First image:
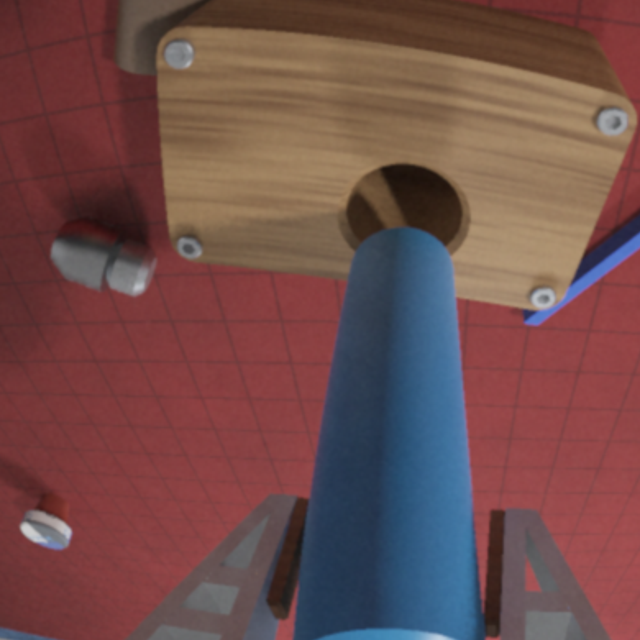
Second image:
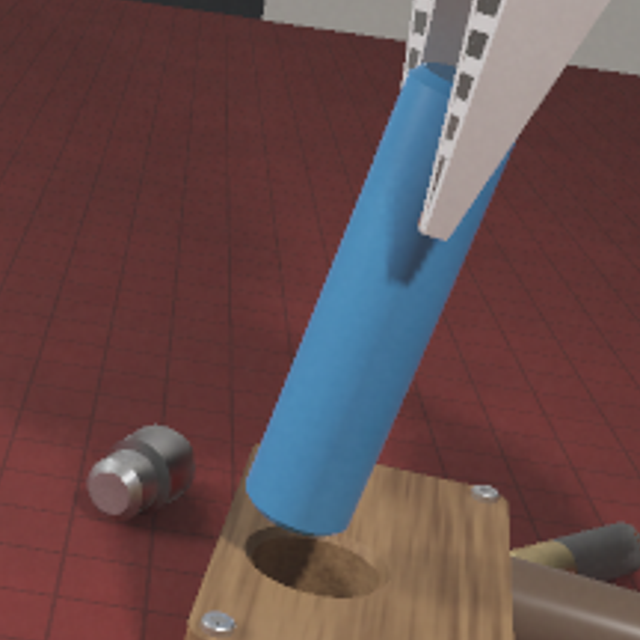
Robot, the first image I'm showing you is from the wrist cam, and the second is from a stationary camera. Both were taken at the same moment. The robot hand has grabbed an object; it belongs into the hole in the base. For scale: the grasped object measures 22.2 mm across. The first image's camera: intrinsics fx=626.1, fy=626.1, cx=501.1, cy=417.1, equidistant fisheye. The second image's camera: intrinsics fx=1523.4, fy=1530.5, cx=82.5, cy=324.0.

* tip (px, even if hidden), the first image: x=401, y=269
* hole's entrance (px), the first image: x=403, y=218
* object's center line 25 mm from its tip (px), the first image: x=397, y=335
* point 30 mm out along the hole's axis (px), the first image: x=389, y=307
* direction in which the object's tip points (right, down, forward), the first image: [-0.10, -0.67, 0.74]
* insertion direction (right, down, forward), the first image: [-0.03, -0.78, 0.62]
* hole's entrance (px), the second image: x=316, y=559
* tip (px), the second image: x=294, y=510
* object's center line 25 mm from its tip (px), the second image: x=338, y=404
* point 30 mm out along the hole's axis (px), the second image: x=344, y=425
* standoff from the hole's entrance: 10.3 mm
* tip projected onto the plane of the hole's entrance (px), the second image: x=285, y=555
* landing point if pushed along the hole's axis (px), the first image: x=405, y=242

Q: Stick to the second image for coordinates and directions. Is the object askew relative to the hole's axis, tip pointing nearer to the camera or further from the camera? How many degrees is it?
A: 2° further

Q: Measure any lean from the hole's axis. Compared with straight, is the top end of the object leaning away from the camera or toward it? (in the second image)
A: Toward

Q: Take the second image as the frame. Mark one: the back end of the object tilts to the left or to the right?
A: right

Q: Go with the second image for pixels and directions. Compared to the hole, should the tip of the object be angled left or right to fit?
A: Right.

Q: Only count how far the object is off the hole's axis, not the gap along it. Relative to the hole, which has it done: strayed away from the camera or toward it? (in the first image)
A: away

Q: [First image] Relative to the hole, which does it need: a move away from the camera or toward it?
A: toward
